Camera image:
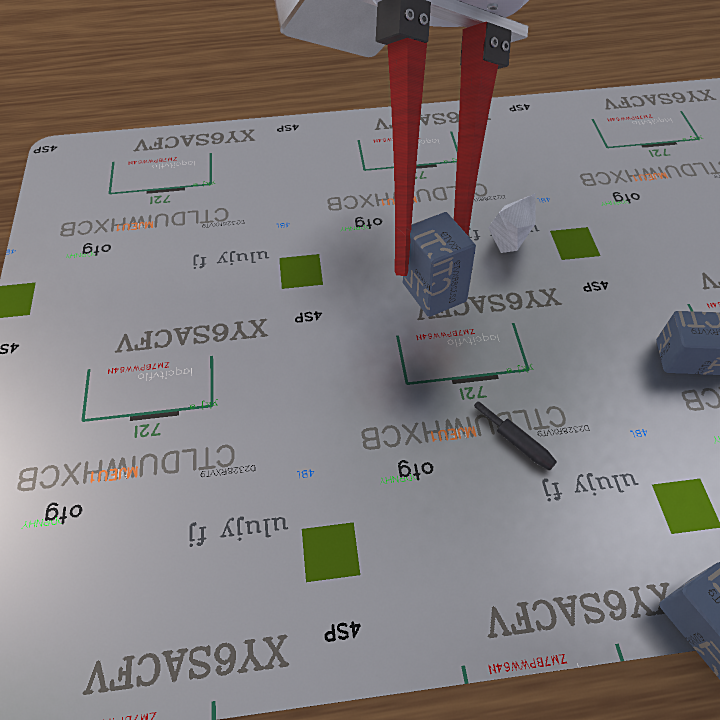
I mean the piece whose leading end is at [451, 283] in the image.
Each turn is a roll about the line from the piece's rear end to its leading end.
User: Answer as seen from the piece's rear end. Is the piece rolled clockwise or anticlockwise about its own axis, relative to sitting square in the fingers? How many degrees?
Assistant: clockwise, 28°

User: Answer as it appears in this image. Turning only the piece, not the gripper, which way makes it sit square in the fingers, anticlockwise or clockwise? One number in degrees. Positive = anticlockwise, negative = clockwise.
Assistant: -28

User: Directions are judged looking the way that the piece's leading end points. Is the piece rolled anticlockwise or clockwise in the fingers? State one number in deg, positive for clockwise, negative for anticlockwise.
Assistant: +28
